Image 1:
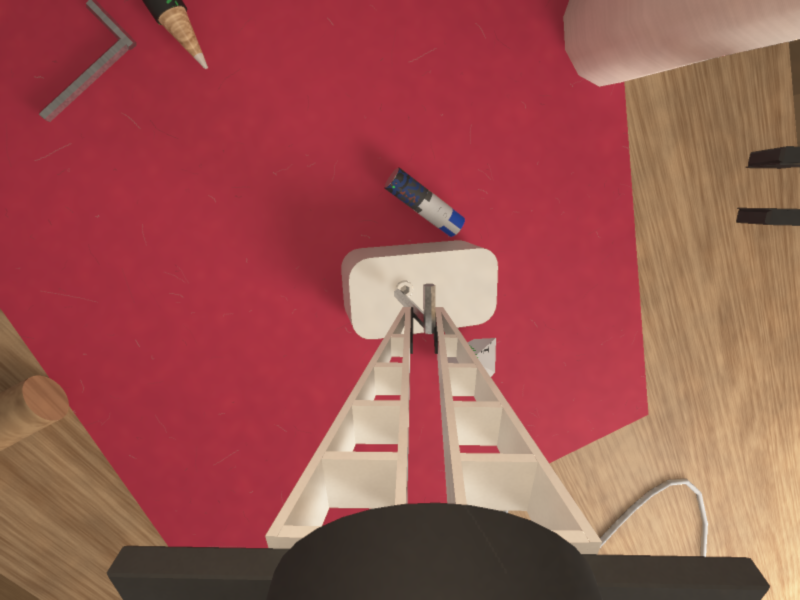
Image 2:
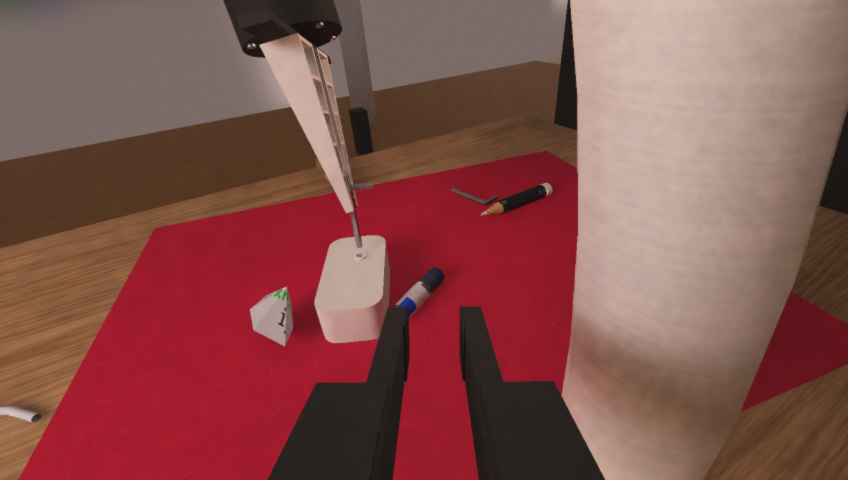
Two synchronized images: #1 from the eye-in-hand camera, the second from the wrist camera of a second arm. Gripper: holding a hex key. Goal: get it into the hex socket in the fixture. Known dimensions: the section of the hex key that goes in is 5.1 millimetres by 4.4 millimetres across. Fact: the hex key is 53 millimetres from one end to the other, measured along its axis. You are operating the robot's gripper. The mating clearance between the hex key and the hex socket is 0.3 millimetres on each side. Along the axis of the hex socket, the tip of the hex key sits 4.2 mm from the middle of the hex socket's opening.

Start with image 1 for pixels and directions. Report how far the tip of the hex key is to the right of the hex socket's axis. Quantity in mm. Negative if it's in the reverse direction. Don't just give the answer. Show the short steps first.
Leading end at (397, 293), hex socket at (405, 290)
Gap along the axis ≈ 4.2 mm
Pushed straight in, it lands at (395, 291)
Its miss has a component of 9.3 px left
Scale that way ≈ 1.78 px/mm
Offset = 9.3 / 1.78 = 5.2 mm
So: -5.2
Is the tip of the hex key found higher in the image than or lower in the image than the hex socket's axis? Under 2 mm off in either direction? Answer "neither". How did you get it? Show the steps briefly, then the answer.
Leading end at (397, 293), hex socket at (405, 290)
Gap along the axis ≈ 4.2 mm
Pushed straight in, it lands at (395, 291)
Its miss has a component of 0.3 px toward the bottom of the picture
Scale that way ≈ 1.77 px/mm
Offset = 0.3 / 1.77 = 0.2 mm
So: neither
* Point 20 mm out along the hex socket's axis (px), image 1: (416, 300)
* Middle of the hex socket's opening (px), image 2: (360, 255)
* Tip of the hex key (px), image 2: (359, 246)
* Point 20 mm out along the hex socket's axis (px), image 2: (355, 233)
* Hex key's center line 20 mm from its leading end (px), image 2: (355, 224)
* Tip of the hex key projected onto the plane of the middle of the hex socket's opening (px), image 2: (360, 251)
